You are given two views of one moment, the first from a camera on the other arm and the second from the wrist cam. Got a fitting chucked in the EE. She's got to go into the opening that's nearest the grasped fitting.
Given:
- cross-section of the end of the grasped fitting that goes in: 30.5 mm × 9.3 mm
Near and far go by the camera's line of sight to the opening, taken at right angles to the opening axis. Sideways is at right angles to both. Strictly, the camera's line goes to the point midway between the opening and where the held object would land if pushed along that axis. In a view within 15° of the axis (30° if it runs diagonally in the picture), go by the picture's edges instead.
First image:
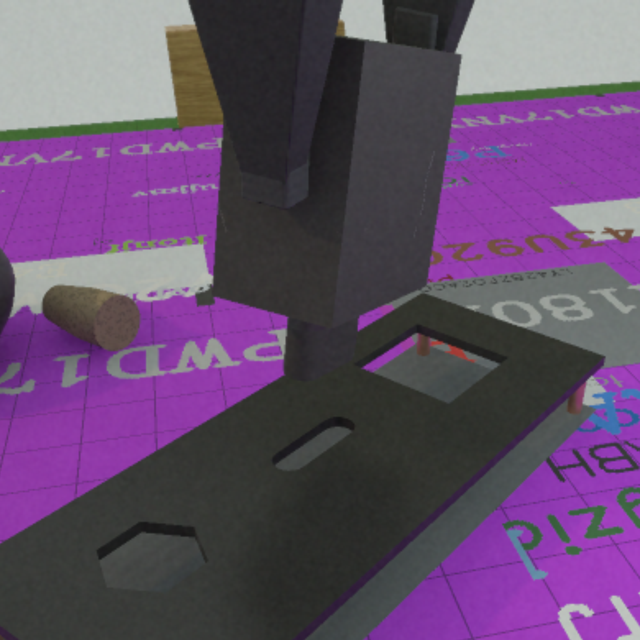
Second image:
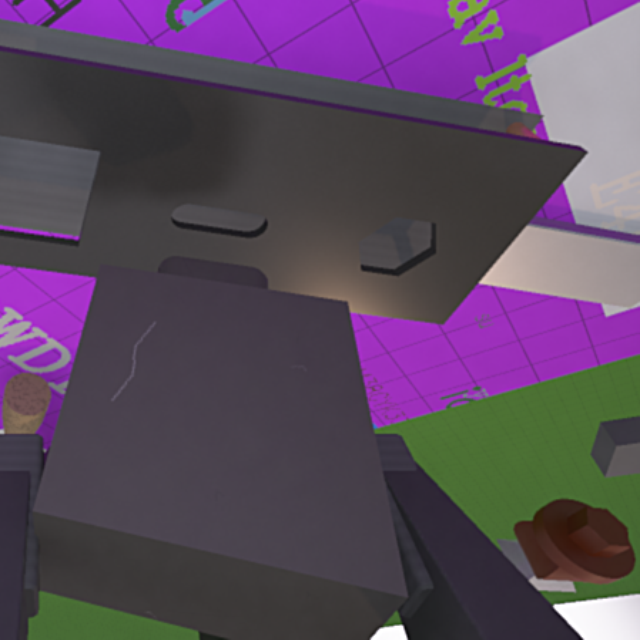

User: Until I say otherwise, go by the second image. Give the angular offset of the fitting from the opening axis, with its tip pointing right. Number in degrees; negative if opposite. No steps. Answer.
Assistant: 11
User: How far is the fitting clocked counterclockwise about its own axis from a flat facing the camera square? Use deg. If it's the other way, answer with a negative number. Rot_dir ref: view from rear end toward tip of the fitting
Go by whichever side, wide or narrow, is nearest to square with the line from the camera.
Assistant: -6
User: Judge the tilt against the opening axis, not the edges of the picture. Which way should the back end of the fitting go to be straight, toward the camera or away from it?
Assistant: Away from the camera, by 4°.
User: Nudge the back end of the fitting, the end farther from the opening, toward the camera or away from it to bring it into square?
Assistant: Away from it
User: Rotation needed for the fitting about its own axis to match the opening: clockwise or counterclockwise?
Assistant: Clockwise
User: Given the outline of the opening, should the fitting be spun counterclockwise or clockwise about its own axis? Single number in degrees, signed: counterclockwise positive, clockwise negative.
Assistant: -10
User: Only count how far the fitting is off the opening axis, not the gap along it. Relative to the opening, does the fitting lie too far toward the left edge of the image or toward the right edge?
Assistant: It lies too far toward the left edge.
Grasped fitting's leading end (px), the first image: (319, 365)
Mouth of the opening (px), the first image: (314, 442)
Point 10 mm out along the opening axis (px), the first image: (314, 412)
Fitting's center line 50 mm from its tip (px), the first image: (340, 179)
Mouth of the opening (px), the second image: (219, 221)
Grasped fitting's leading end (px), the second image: (212, 273)
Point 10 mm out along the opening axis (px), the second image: (226, 242)
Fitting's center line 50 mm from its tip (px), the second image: (204, 426)
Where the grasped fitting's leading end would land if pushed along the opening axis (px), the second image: (200, 226)
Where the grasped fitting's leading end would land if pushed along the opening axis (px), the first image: (319, 430)
